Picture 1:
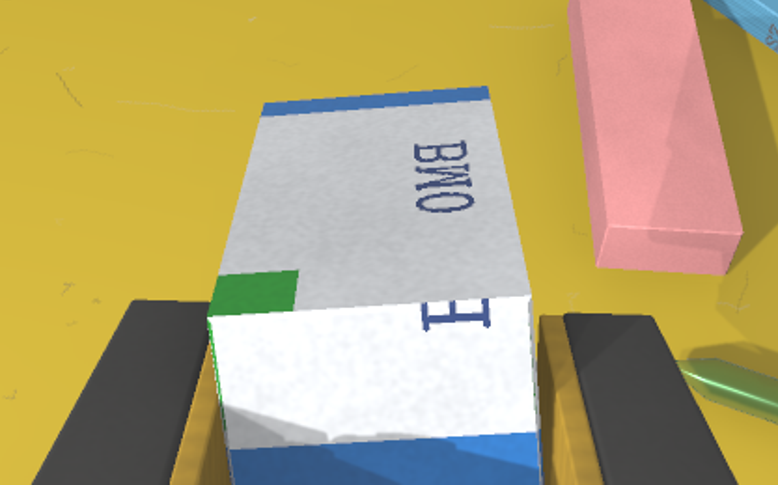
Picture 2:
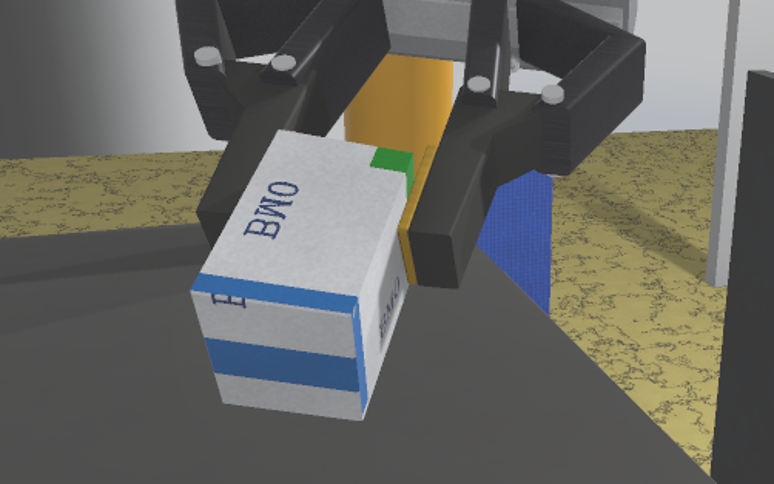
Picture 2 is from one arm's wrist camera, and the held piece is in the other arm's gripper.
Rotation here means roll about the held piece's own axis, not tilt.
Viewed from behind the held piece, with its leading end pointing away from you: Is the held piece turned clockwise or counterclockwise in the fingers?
counterclockwise

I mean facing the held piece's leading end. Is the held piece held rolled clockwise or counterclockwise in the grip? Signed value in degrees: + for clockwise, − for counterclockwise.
+6
